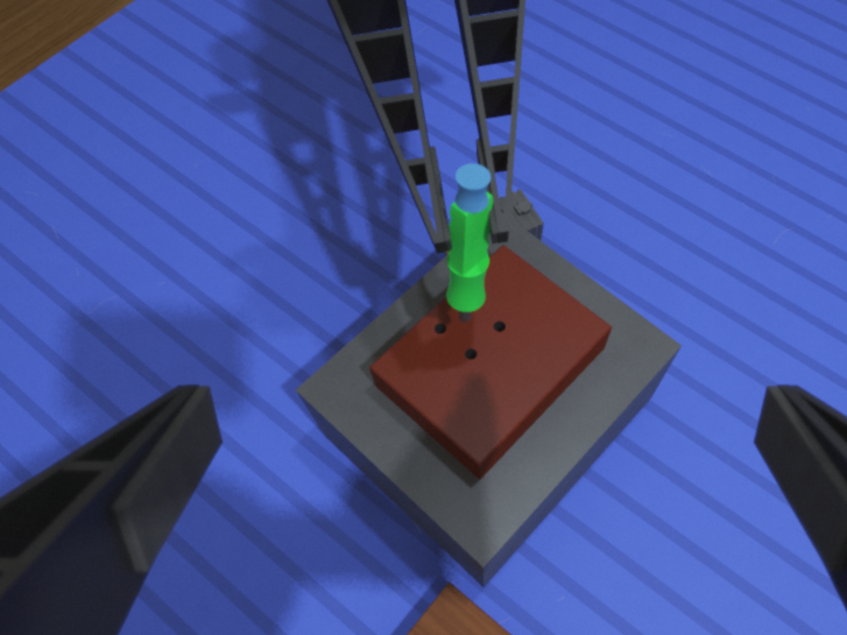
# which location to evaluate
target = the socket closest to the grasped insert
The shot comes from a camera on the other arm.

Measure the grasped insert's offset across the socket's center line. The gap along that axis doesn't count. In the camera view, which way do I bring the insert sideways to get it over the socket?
To the right
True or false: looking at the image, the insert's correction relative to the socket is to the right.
True
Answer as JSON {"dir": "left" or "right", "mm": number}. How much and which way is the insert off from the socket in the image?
{"dir": "left", "mm": 1.8}
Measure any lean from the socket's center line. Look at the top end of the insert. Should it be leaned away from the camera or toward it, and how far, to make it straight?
Toward the camera, 5 degrees
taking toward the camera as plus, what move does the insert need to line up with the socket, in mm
+4.0 mm
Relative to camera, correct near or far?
Near
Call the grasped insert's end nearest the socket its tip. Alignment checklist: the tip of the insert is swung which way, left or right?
left
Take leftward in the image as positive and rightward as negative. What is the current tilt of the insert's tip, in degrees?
4°
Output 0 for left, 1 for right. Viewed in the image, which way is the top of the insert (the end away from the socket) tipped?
1
